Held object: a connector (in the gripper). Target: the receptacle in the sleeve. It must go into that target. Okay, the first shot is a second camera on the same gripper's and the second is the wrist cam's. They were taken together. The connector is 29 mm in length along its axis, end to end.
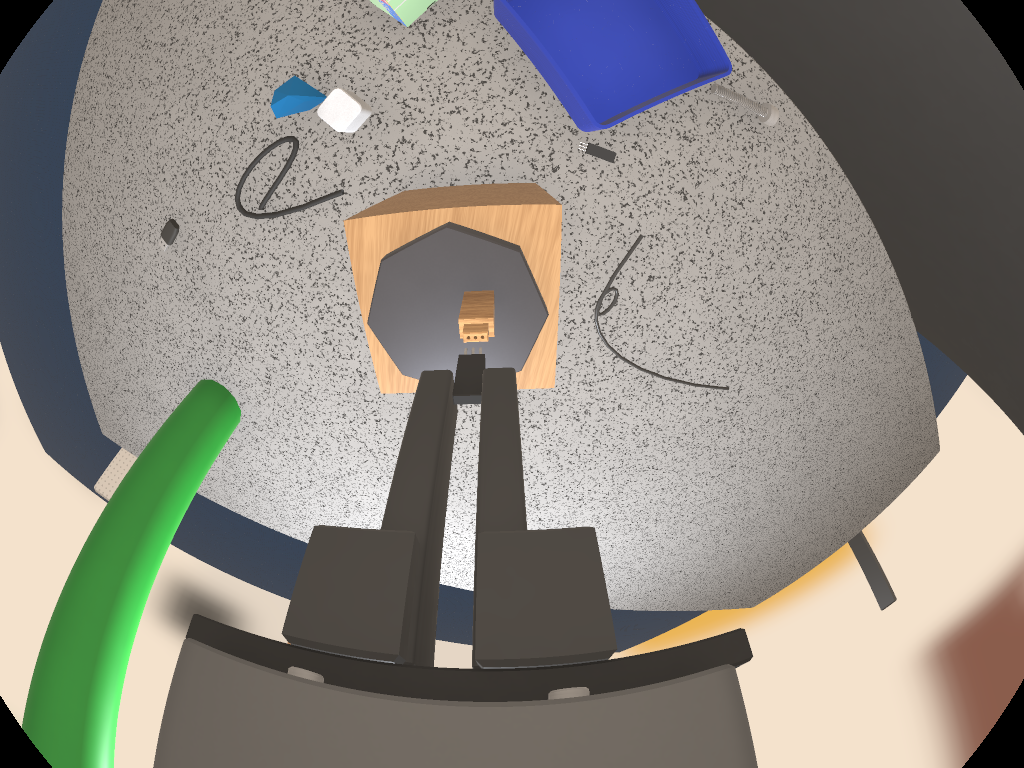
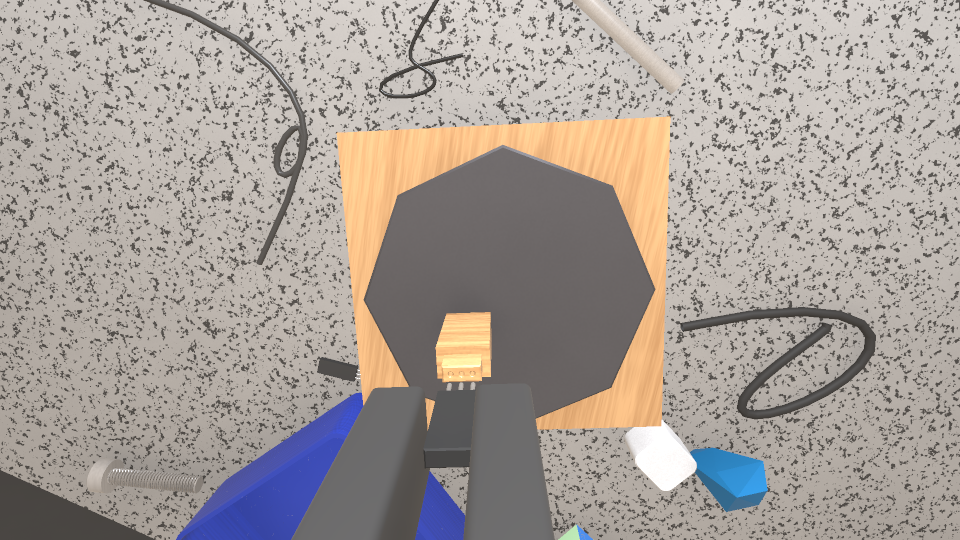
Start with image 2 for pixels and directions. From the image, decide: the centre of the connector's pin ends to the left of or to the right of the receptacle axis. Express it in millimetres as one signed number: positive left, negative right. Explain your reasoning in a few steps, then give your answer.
Leading end at (461, 384), receptacle at (461, 374)
Gap along the axis ≈ 7.0 mm
Pushed straight in, it lands at (463, 371)
Its miss has a component of 1.5 px right
Scale that way ≈ 4.35 px/mm
Offset = 1.5 / 4.35 = 0.3 mm
Answer: -0.3
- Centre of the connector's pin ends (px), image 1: (473, 348)
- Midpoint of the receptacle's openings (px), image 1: (475, 337)
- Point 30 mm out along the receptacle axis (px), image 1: (470, 386)
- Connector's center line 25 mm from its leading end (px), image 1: (468, 392)
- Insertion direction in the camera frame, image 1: [-0.02, -0.58, 0.81]
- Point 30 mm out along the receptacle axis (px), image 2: (450, 443)
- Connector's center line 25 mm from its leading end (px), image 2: (452, 446)
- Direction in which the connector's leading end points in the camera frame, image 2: [0.03, -0.20, 0.98]
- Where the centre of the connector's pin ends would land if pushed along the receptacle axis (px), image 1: (474, 339)

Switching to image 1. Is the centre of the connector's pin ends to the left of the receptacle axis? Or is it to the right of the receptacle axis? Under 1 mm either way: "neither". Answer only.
neither
